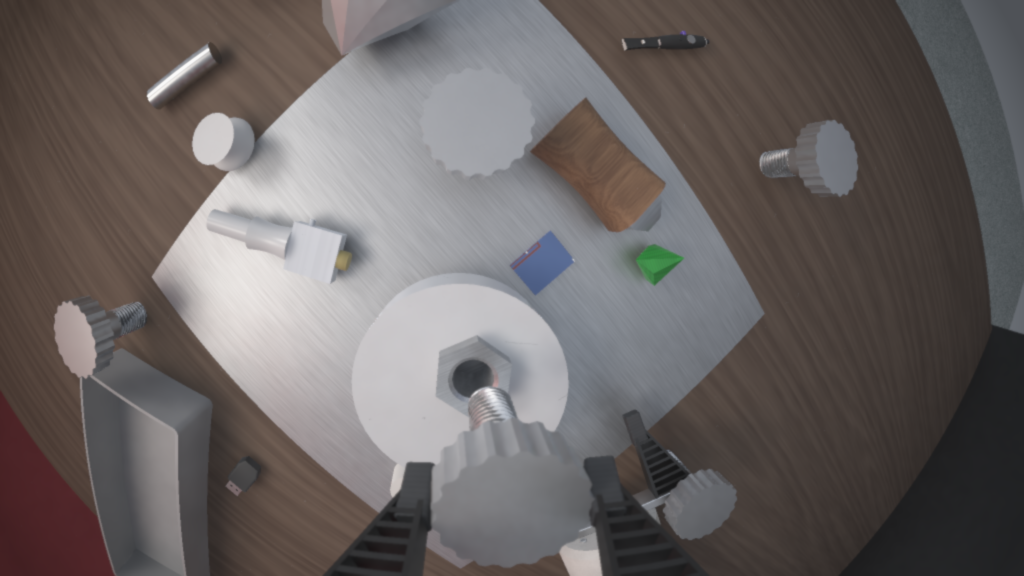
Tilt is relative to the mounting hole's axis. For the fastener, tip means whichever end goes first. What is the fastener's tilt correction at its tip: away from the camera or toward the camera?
The tip needs 2° away from the camera.

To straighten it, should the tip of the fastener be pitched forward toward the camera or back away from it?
The tip should be pitched back away from the camera.

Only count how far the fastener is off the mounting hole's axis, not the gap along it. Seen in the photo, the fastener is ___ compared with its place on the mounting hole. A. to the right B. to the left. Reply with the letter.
A

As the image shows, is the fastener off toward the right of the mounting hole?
Yes

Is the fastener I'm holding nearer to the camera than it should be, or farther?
It's farther than it should be.

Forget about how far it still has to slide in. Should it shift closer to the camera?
Yes
